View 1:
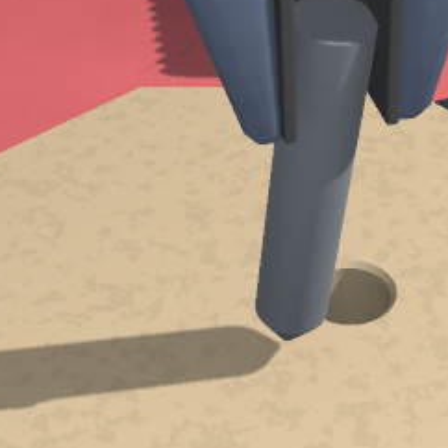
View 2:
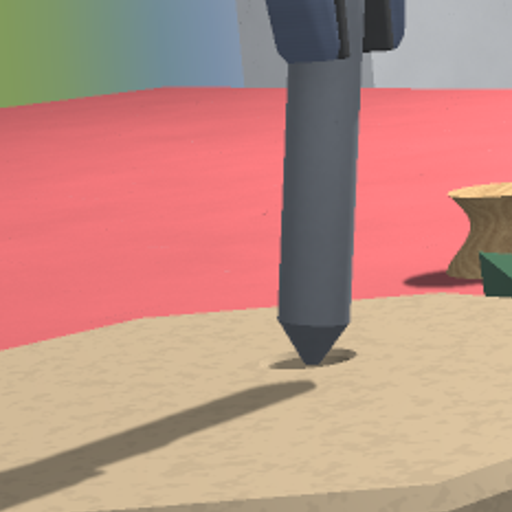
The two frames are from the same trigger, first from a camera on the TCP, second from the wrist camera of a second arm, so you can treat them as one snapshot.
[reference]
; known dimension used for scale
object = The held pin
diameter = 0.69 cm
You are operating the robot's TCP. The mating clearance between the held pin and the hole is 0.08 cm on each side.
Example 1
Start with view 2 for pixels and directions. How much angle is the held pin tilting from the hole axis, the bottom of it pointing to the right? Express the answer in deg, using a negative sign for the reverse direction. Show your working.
Bottom at (311, 363)
20 mm back along its center line: (320, 153)
If it were straight, that would be at (291, 155)
The difference has a component of 29.9 px to the right
At about 10.66 px/mm, that's 29.9 / 10.66 = 2.8 mm
Its top leans asin(2.8 / 20) = 8° that way, so its bottom points to the left
Final answer: -8

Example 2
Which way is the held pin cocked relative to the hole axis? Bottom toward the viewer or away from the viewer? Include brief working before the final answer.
If it were straight, the held pin would be seen about 79° from end-on
It's seen about 80° from end-on
Its top leans 80 - 79 = 1° away from the viewer, so its bottom points toward the viewer
Final answer: toward

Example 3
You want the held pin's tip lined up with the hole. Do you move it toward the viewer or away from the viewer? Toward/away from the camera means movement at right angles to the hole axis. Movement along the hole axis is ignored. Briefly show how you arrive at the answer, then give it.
View 2: bottom at (311, 363), hole at (308, 358)
View 1: bottom at (287, 335), hole at (349, 291)
Let g be the gap along the axis, d the offset away from view 2's camera, and s the offset to the right in view 2
s ≈ 0.3 mm
In view 2 it looks -0.5 mm out along the axis: 0.98 g + 0.19 d = -0.5
In view 1 it looks -6.1 mm across the axis (right is positive): 0.64 d + 0.77 s = -6.1
Solving: g = 1.4 mm, d = -9.9 mm
Final answer: away

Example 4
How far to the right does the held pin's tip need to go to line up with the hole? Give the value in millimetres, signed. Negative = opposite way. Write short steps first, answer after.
Bottom at (311, 363), hole at (308, 358)
Gap along the axis ≈ 1.4 mm
Pushed straight in, it lands at (313, 378)
Its miss has a component of 3.3 px to the right
Scale that way ≈ 10.26 px/mm
Offset = 3.3 / 10.26 = 0.3 mm
Final answer: -0.3

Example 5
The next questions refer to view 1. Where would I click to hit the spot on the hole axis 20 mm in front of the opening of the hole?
(351, 135)

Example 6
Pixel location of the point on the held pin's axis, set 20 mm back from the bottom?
(309, 185)

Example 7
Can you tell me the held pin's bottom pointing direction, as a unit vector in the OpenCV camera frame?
[-0.12, 0.74, 0.66]

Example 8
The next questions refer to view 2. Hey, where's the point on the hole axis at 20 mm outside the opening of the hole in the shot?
(288, 160)

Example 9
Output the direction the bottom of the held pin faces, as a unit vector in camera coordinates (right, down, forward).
[-0.05, 0.99, 0.11]

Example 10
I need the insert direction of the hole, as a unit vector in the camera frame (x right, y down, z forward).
[0.09, 0.98, 0.15]

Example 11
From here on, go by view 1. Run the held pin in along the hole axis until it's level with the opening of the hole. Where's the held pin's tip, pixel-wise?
(287, 345)
